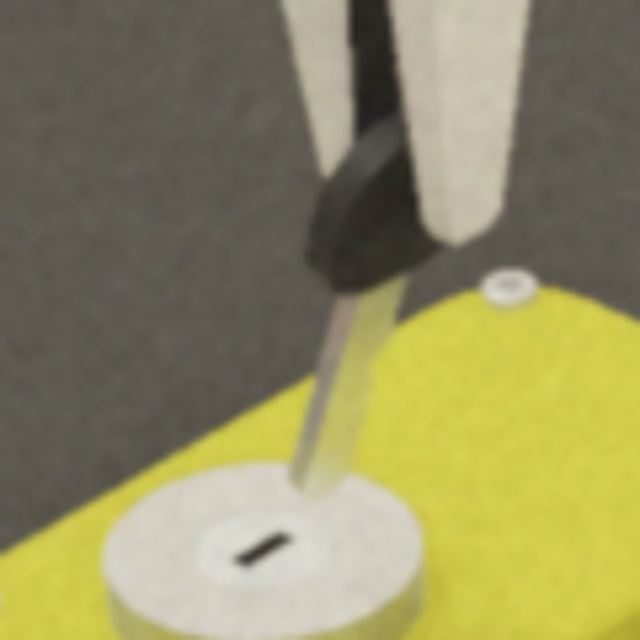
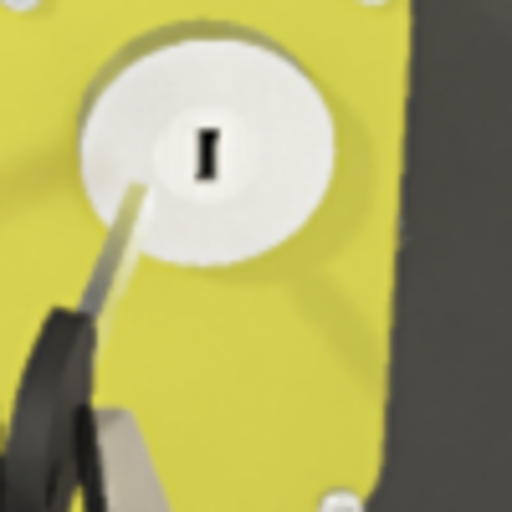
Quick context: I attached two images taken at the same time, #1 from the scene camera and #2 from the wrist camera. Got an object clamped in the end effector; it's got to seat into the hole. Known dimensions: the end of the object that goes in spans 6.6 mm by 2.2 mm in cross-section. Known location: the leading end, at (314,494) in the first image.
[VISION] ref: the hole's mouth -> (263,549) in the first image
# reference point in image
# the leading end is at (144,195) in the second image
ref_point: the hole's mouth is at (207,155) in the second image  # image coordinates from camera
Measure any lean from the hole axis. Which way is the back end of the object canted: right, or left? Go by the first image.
It's canted right.
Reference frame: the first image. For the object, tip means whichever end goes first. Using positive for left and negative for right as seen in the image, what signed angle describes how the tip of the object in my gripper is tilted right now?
13.5°
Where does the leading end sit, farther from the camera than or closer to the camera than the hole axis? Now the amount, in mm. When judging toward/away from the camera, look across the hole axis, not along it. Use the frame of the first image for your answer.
closer, 8 mm
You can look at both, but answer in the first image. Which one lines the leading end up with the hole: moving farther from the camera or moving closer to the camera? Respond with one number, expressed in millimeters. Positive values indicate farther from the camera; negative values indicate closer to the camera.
8
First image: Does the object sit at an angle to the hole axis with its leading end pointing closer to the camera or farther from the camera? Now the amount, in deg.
farther, 15.5°
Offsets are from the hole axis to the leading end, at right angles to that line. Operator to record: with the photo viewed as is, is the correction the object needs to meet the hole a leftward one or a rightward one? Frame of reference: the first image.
Leftward
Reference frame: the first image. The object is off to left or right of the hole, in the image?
Right
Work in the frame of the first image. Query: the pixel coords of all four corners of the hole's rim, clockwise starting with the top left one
(227,560), (279,529), (299,539), (246,570)
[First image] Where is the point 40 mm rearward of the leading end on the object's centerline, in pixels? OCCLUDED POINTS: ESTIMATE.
(406,183)
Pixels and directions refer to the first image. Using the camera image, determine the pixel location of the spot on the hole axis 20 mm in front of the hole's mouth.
(250,366)
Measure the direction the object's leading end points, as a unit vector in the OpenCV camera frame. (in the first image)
[-0.21, 0.60, 0.77]
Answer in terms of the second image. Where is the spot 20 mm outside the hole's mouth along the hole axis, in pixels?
(244,257)
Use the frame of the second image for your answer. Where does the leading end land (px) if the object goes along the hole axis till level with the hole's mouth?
(130,143)
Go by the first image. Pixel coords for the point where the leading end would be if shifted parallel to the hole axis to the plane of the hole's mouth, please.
(320,592)
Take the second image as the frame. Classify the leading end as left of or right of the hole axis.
left
